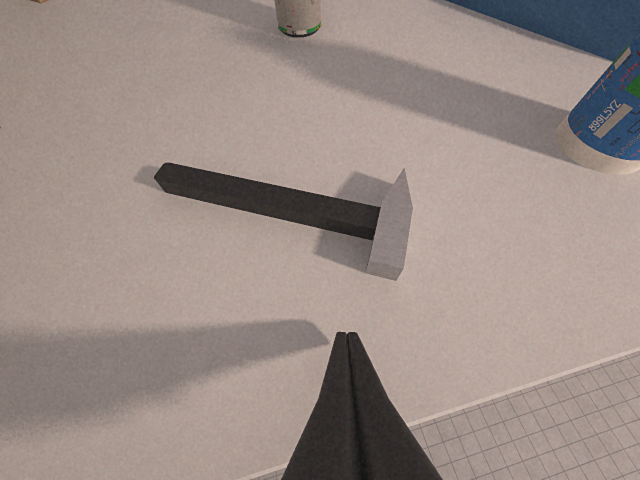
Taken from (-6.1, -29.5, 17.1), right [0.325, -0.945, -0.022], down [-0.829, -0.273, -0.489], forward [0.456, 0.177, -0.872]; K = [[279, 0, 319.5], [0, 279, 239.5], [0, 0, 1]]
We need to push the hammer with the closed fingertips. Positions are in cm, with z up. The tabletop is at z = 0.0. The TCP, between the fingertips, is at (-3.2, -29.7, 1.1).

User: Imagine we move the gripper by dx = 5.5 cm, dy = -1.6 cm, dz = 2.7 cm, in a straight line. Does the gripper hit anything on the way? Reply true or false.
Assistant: false

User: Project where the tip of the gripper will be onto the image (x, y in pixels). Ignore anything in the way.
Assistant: (407, 239)
